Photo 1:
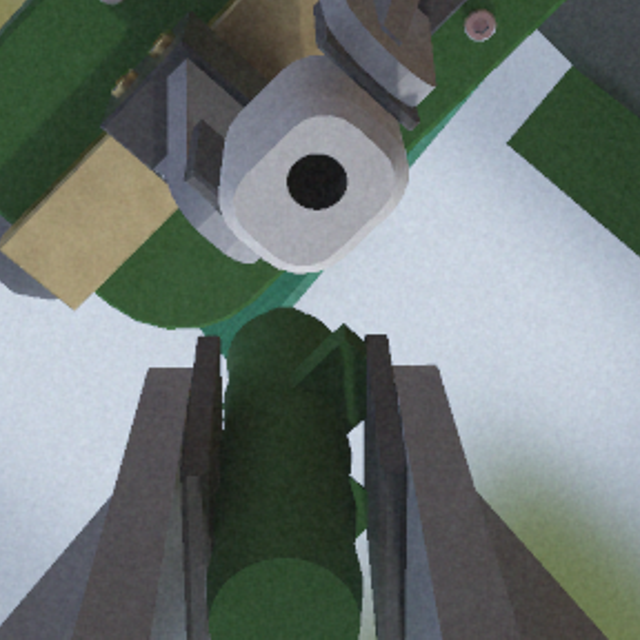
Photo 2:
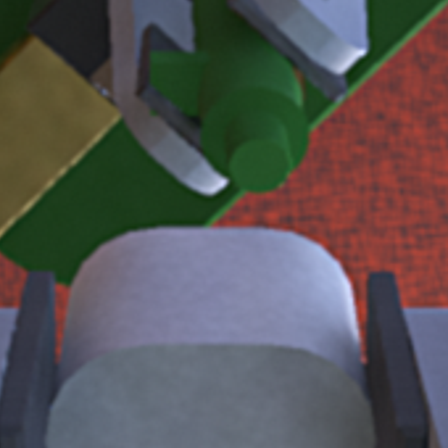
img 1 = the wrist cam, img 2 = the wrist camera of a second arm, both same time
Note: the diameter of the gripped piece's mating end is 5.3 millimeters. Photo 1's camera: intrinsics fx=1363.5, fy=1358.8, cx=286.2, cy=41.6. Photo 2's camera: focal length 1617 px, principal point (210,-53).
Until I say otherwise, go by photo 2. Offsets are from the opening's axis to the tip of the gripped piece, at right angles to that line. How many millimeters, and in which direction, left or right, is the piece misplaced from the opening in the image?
5.0 mm, right
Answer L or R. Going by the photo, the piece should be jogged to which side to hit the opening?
L
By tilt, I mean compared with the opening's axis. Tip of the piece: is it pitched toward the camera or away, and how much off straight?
Away, 2°
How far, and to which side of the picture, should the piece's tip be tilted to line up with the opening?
2° to the left
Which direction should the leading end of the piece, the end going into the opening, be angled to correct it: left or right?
left
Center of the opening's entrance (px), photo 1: (317,181)
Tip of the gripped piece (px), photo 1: (285,334)
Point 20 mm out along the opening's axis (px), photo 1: (322,267)
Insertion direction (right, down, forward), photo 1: [0.00, -0.28, 0.96]
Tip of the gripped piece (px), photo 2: (259,166)
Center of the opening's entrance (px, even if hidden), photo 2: (195,316)
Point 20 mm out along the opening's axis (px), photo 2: (197,188)
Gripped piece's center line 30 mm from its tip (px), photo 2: (239,30)
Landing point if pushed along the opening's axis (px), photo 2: (270,320)
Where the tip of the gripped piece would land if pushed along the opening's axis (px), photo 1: (285,217)
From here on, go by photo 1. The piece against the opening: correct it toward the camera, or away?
toward the camera
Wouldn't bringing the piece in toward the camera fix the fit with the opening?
Yes
